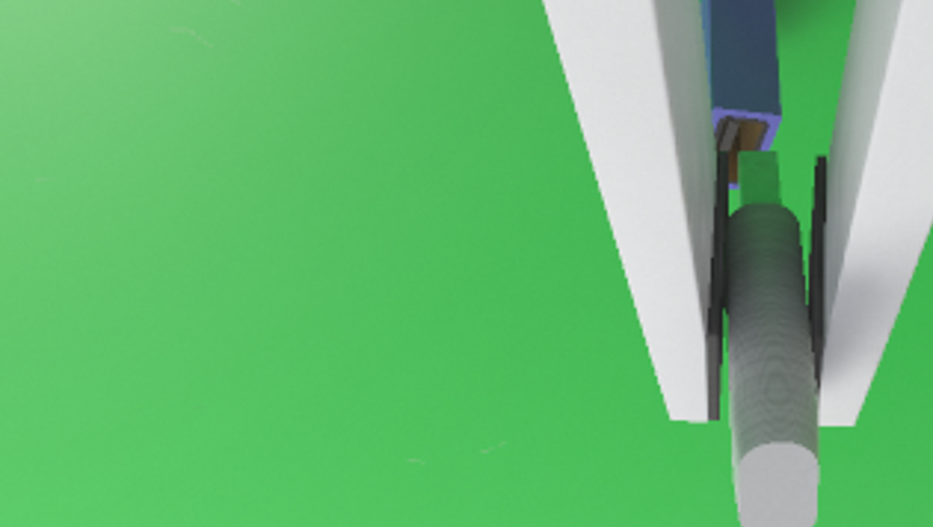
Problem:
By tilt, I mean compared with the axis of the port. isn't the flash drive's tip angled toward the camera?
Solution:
no

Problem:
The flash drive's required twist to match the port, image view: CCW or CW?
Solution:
CW

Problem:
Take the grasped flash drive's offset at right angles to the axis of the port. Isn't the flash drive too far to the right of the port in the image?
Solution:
Yes

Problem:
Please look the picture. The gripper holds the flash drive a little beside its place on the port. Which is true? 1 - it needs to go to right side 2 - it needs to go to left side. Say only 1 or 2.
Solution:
2

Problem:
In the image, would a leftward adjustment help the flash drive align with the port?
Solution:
Yes

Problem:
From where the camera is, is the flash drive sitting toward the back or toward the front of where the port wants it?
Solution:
front
